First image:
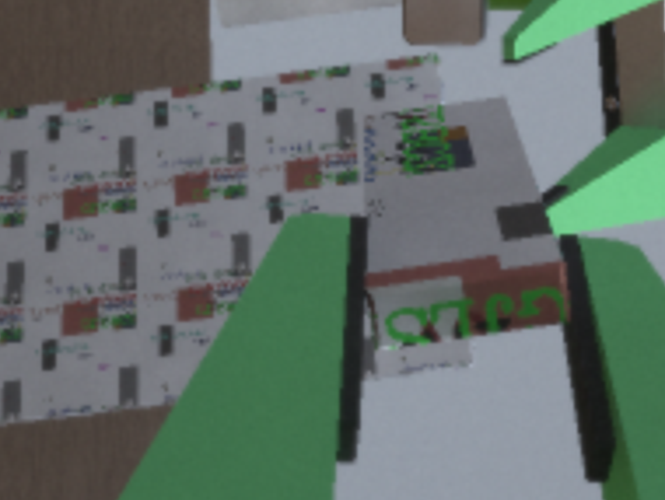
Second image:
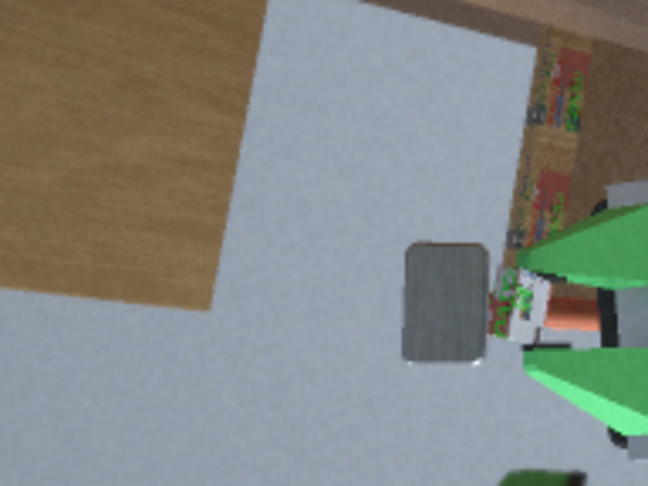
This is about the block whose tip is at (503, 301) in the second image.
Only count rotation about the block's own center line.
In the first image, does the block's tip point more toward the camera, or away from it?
away
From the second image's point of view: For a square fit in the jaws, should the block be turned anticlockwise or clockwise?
anticlockwise
